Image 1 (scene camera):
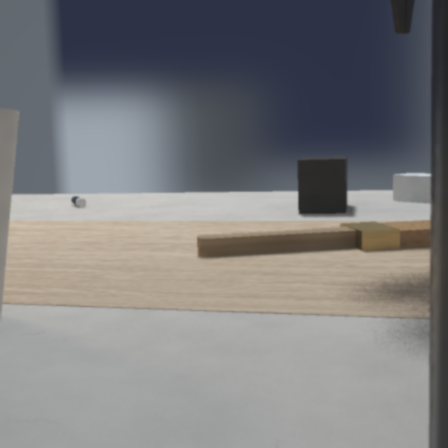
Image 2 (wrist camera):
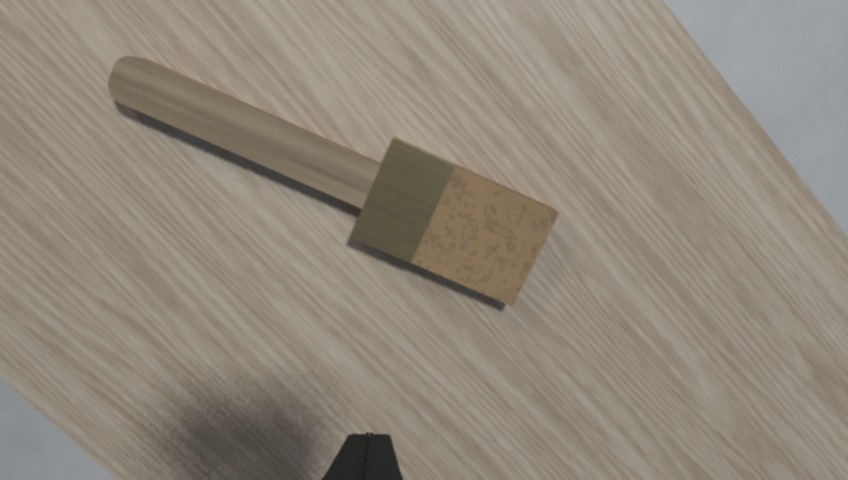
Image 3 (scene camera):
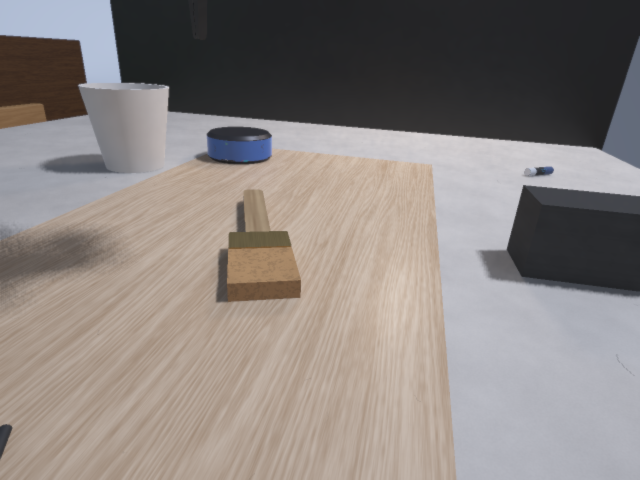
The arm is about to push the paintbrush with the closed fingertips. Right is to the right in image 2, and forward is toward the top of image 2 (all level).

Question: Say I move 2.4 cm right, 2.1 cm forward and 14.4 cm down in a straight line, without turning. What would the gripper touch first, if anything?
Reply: The paintbrush
